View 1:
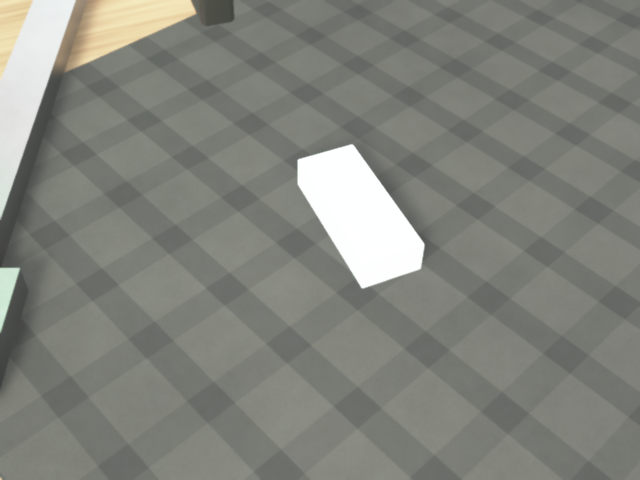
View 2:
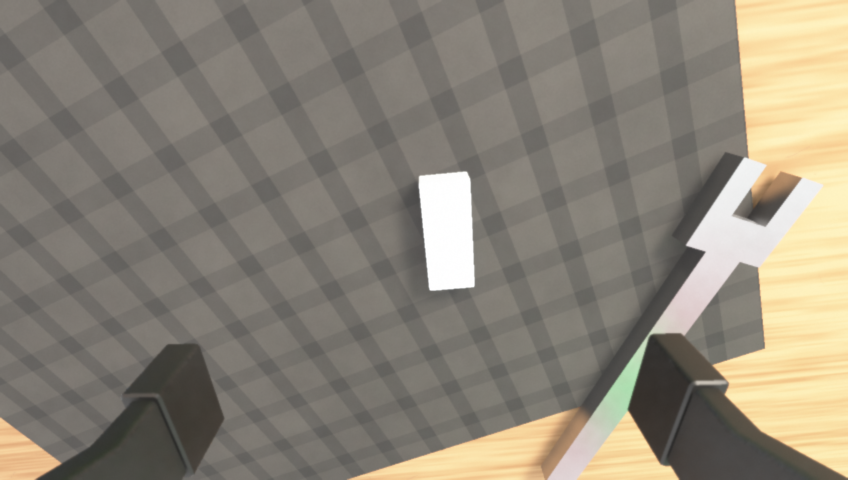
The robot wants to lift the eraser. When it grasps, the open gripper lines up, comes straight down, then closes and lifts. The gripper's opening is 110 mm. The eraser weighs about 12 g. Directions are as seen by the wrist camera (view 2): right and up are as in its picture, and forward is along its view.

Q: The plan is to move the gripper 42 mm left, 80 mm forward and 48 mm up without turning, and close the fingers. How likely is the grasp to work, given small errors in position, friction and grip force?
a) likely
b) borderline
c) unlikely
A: c

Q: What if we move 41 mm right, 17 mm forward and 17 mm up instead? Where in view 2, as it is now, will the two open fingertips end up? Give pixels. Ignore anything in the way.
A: (379, 305) and (739, 297)

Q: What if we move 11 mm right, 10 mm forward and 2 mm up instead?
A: (270, 362) and (655, 354)

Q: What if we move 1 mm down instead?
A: (213, 387) and (636, 378)

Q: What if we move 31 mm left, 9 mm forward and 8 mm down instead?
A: (121, 398) and (508, 389)

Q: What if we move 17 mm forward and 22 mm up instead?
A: (244, 289) and (605, 282)

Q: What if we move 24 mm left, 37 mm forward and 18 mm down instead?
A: (205, 394) and (512, 387)

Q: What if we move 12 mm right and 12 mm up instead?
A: (258, 338) and (680, 329)
